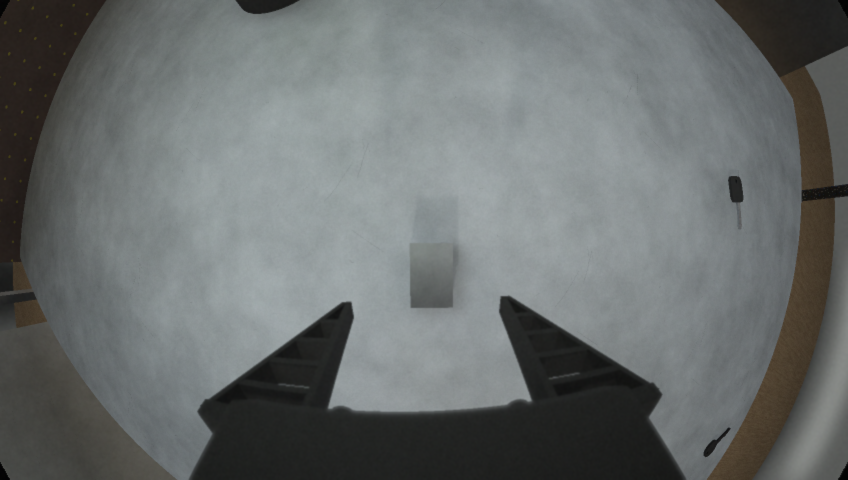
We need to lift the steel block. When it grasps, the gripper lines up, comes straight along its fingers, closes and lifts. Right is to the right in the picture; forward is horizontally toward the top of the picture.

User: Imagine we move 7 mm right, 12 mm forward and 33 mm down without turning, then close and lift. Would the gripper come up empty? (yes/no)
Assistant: no

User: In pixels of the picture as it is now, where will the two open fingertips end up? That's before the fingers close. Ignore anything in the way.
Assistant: (380, 275) and (498, 270)
